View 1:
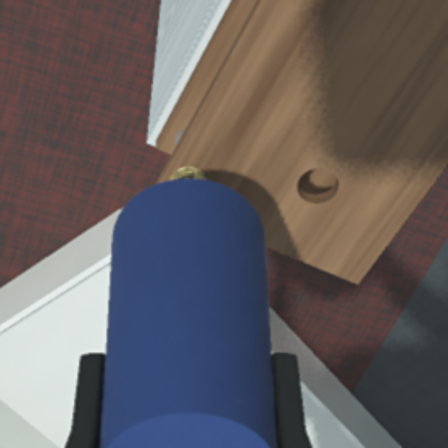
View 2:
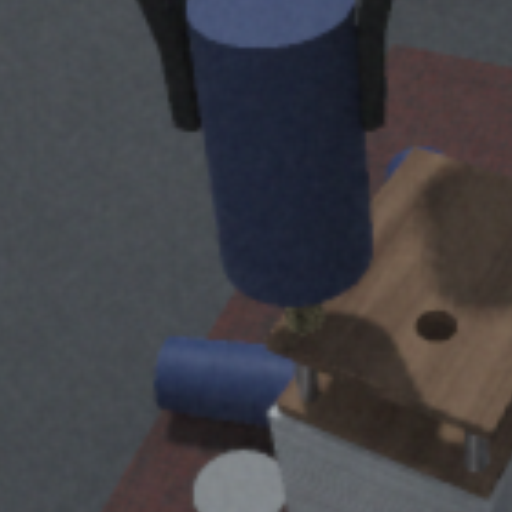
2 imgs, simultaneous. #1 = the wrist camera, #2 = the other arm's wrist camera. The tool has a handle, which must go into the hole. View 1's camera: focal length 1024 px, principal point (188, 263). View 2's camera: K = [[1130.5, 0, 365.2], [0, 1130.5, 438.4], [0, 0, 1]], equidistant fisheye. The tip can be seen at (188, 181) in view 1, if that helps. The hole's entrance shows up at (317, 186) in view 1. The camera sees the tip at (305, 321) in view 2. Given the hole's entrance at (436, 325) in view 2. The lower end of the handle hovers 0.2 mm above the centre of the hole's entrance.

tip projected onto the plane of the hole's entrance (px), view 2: (305, 321)
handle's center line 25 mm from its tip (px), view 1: (188, 253)

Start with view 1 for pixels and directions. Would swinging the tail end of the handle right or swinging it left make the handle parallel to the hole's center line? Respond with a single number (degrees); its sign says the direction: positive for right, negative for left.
-1

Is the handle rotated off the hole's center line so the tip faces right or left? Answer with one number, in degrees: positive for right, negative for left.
-1

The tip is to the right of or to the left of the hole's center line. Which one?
left

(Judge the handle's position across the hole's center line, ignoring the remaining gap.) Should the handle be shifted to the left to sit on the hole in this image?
No

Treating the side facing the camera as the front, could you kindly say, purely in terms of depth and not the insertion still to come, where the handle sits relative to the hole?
In front of it
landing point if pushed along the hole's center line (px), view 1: (188, 180)
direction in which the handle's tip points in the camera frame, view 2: [0.03, 0.56, 0.83]
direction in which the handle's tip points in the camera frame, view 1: [0.00, -0.61, 0.79]
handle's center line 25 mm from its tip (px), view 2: (295, 237)
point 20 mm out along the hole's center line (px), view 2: (436, 258)
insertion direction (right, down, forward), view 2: [0.05, 0.57, 0.82]

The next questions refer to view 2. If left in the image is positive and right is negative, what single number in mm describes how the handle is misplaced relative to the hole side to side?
+27.0 mm
